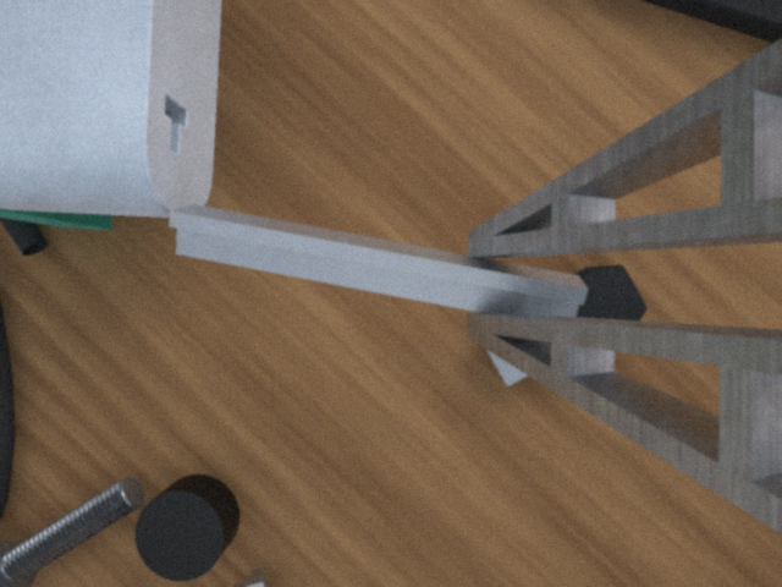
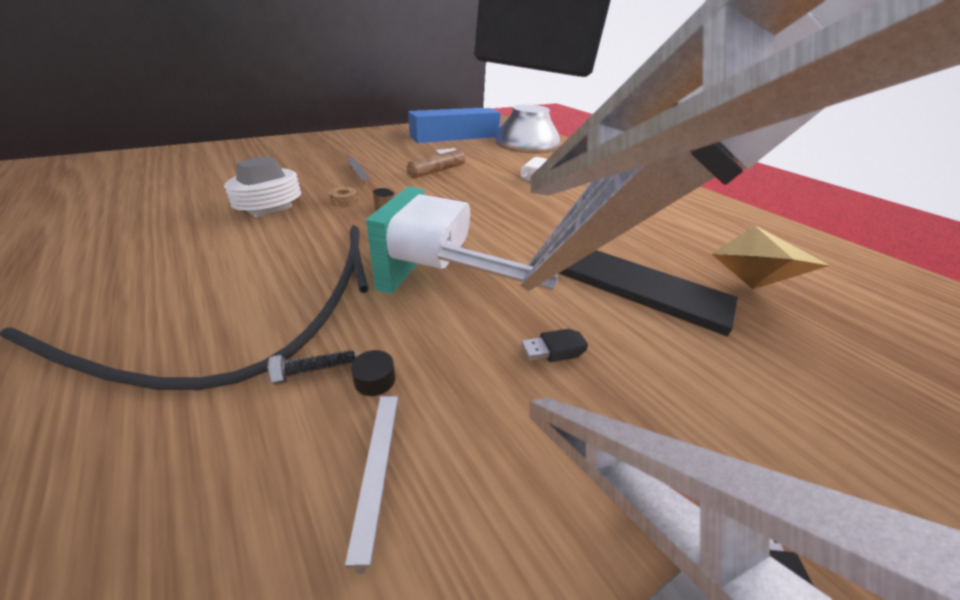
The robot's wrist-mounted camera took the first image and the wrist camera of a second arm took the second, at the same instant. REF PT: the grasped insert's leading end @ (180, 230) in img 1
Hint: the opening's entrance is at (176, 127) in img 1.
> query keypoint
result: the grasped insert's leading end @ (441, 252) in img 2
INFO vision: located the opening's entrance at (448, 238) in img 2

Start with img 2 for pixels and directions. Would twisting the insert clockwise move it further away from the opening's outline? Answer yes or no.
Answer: No
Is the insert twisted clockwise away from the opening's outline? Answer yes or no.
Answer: No
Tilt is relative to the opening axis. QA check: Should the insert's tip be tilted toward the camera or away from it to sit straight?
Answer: The tip should be tilted 7° toward the camera.
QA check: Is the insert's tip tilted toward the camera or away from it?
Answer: The tip is tilted 7° away from the camera.
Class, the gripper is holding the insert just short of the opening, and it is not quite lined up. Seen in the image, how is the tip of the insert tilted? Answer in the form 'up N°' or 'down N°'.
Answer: up 3°
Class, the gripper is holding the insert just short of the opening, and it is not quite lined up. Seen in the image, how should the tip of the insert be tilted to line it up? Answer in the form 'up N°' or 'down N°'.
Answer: down 3°
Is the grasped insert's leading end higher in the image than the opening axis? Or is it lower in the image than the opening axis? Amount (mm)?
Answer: 8.8 mm lower
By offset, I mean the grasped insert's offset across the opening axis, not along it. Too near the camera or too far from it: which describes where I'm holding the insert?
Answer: Too near the camera.
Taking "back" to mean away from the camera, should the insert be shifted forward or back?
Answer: back
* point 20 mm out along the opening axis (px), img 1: (292, 132)
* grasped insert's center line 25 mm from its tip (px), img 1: (323, 257)
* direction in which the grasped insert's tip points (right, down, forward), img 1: [-0.98, -0.19, 0.07]
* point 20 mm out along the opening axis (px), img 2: (480, 245)
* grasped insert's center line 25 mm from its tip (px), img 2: (481, 263)
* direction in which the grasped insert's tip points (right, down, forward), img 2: [-0.91, -0.28, 0.31]
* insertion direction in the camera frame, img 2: [-0.96, -0.22, 0.20]
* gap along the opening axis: 1.8 mm
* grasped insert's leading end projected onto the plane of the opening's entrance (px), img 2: (438, 252)
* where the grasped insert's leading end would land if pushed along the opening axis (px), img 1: (170, 229)
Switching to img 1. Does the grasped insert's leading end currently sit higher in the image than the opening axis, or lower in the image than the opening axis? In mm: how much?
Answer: 17.1 mm lower
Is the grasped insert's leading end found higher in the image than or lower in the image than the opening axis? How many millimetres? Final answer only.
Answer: 17.1 mm lower
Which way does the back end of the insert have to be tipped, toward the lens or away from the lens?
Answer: Away from the lens
